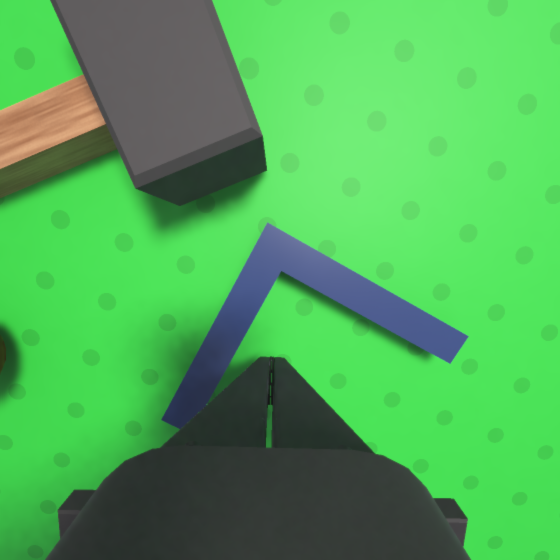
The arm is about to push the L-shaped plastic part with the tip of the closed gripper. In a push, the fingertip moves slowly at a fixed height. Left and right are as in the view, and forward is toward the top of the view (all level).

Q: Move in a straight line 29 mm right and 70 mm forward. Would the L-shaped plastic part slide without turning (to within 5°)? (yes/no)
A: yes

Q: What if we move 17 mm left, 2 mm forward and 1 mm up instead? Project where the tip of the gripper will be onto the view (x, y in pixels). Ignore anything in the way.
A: (241, 360)
